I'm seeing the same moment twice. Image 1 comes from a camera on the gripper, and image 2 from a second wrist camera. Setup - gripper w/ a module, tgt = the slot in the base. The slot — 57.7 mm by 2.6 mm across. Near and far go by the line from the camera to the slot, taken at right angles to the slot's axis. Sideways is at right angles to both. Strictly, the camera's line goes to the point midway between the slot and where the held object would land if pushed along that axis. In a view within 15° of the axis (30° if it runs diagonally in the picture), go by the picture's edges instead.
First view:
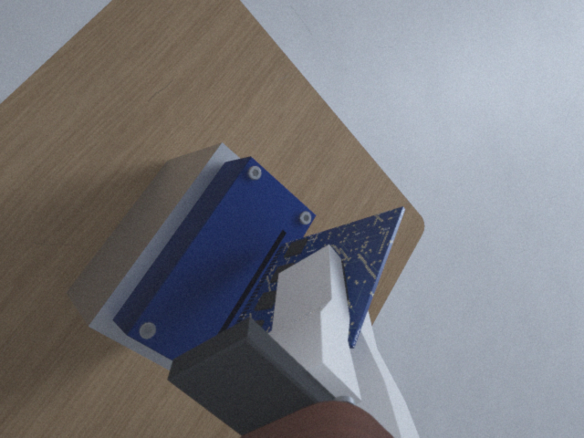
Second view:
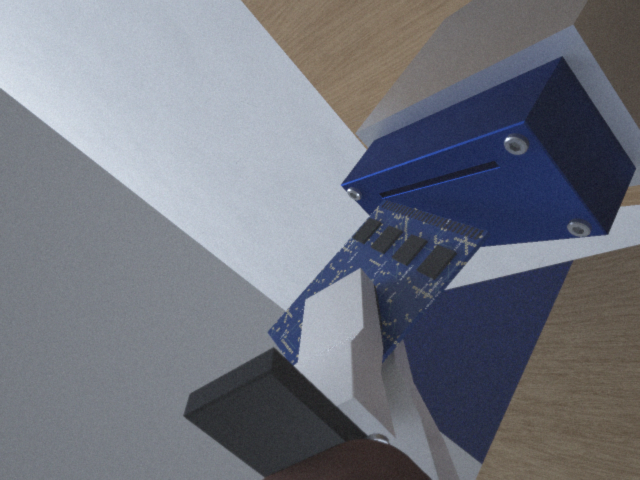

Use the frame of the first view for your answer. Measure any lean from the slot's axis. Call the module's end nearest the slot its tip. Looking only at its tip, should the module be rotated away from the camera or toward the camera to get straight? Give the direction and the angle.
Away from the camera, 4°
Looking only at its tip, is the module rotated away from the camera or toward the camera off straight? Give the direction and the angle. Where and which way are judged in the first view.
Toward the camera, 4°
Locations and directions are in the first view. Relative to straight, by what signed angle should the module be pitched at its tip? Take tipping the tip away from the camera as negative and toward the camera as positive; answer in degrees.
-4°
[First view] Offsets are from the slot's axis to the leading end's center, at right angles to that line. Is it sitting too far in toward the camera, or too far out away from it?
Too far in toward the camera
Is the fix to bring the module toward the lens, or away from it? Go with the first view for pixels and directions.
Away from the lens, 4.8 mm.
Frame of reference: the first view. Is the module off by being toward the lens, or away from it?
Toward the lens, 4.8 mm.
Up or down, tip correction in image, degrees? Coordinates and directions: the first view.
Up 17°
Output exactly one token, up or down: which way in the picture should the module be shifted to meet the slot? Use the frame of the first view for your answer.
up
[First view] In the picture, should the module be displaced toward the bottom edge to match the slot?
No
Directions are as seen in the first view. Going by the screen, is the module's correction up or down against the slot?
The correction is up on the screen.
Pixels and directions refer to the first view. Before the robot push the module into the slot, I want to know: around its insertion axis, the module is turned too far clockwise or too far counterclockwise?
Too far clockwise
